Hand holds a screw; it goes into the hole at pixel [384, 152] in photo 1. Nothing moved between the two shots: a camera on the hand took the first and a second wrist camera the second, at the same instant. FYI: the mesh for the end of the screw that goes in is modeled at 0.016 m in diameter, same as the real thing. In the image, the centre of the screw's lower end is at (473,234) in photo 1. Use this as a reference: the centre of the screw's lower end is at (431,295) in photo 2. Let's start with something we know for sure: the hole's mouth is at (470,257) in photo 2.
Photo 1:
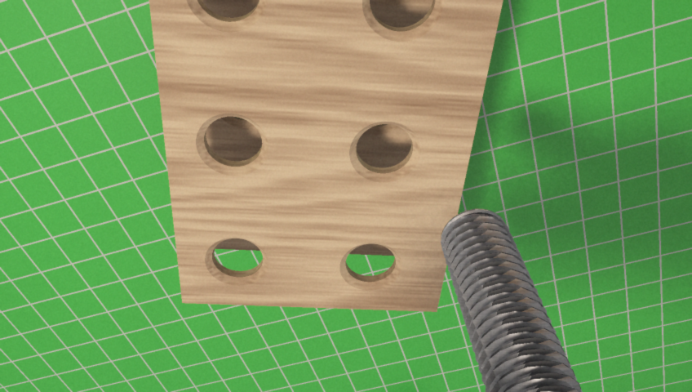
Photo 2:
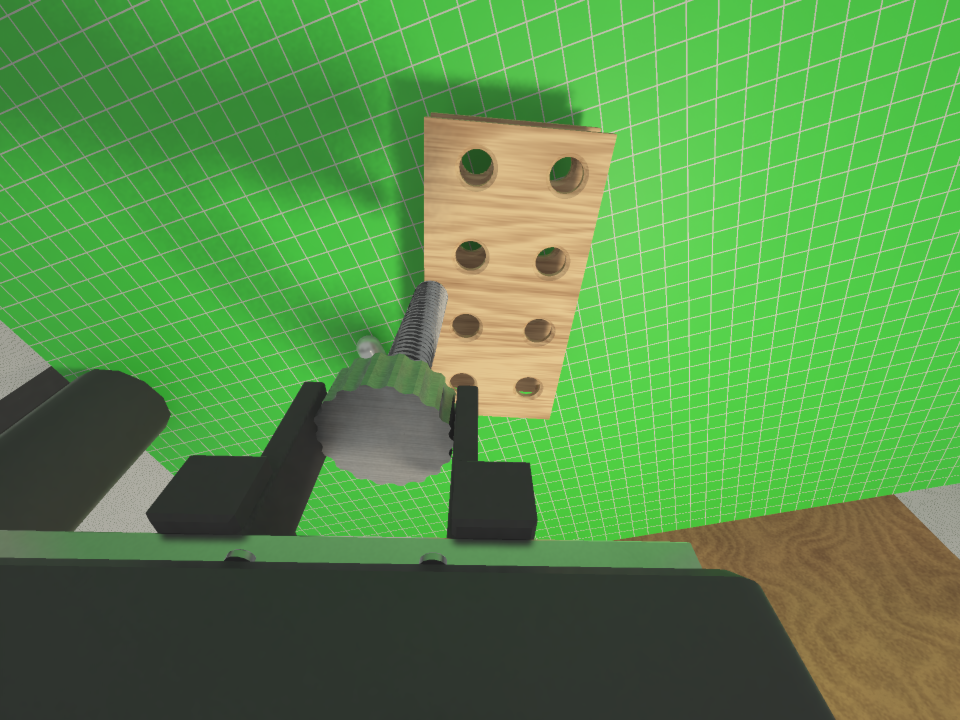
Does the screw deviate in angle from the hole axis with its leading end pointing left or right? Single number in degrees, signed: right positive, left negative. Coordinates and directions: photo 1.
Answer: -2
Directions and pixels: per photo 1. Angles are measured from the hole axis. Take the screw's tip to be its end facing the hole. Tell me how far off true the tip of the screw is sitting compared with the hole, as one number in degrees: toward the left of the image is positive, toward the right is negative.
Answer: 2°
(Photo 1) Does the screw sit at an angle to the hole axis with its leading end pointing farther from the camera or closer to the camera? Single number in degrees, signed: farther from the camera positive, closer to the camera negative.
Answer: -1
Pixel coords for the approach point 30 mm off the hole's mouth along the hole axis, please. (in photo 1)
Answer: (394,213)
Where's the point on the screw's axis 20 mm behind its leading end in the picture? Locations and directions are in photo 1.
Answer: (495,294)
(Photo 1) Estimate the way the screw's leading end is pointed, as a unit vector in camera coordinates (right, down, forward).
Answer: [-0.06, -0.57, 0.82]
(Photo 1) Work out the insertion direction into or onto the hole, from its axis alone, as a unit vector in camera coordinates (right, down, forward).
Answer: [-0.02, -0.57, 0.82]
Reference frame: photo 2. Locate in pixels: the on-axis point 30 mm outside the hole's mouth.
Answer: (469,279)
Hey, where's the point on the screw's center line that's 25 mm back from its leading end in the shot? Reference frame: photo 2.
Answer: (422,321)
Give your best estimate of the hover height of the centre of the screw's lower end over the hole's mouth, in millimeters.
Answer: 42
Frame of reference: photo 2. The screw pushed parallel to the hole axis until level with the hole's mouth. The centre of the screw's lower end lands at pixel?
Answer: (438,261)
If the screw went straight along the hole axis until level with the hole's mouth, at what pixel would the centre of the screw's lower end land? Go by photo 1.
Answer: (445,144)
